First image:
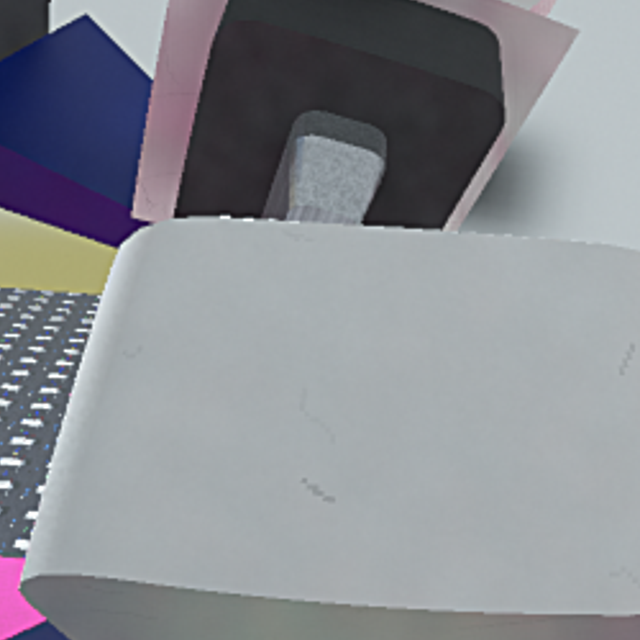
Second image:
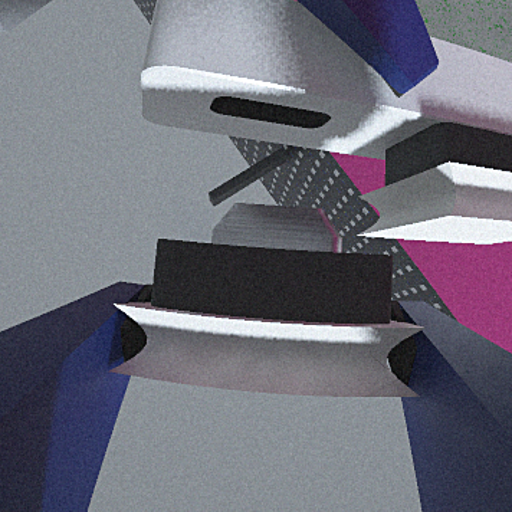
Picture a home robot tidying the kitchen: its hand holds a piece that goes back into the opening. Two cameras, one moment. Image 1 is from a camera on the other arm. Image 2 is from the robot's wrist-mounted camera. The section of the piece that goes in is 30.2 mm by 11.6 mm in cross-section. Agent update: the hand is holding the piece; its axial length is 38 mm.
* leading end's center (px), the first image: (303, 267)
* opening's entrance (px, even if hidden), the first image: (346, 462)
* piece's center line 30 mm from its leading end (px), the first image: (328, 110)
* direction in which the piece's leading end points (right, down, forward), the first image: [-0.05, 0.80, -0.60]
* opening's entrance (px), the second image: (270, 113)
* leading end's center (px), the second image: (279, 208)
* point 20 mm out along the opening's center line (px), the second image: (264, 186)
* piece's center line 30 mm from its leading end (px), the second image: (269, 334)
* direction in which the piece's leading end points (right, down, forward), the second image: [0.07, -0.95, 0.29]
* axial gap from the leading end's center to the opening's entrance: 26.7 mm
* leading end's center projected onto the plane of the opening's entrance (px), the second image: (286, 104)
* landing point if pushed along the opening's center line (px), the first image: (272, 464)
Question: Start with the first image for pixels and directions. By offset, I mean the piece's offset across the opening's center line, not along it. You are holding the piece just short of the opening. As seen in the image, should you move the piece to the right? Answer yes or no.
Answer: Yes
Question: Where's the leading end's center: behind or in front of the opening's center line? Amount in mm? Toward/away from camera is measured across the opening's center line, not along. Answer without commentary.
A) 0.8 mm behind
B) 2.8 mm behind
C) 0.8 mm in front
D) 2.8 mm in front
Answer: B
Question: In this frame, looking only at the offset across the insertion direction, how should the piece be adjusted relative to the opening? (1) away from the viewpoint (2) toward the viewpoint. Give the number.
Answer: 2
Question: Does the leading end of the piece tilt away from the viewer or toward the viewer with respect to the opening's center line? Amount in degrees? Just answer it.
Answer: away, 0.4 deg
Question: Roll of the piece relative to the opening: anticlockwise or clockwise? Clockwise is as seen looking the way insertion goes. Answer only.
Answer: anticlockwise
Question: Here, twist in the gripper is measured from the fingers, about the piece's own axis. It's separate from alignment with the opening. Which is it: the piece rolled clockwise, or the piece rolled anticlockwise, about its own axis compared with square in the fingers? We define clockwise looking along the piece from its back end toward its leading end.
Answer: anticlockwise
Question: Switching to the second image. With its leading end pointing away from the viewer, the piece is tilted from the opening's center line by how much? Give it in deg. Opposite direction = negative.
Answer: 0.6
